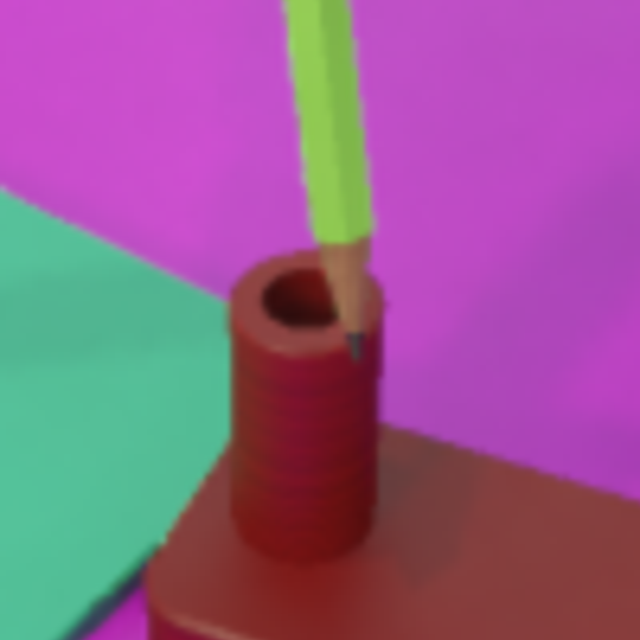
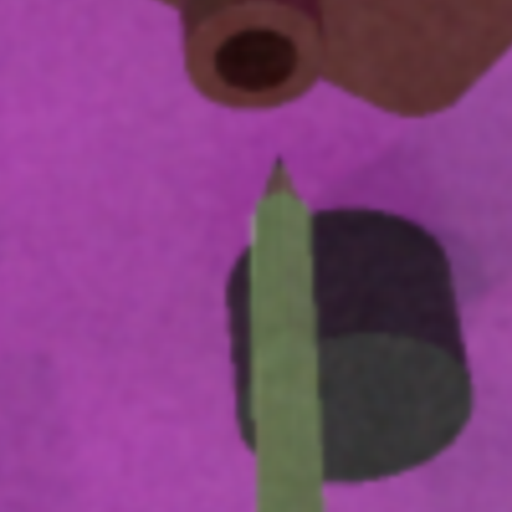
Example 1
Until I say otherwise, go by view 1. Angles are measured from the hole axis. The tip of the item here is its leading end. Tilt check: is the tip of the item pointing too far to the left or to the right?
right
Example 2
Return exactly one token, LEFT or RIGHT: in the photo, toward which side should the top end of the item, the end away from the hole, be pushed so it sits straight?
RIGHT
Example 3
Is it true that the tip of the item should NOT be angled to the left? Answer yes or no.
no
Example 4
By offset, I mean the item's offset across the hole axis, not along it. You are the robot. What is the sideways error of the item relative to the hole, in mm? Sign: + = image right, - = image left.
+5.8 mm
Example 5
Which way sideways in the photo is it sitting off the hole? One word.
right
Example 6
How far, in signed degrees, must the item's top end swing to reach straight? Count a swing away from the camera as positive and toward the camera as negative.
-16°
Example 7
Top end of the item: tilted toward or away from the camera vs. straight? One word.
away
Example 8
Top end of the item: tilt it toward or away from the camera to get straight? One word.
toward
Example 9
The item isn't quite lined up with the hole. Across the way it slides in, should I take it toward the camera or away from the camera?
away
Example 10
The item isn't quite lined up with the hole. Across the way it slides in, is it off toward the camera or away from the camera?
toward
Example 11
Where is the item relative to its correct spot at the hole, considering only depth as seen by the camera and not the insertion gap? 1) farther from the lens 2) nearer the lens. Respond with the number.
2
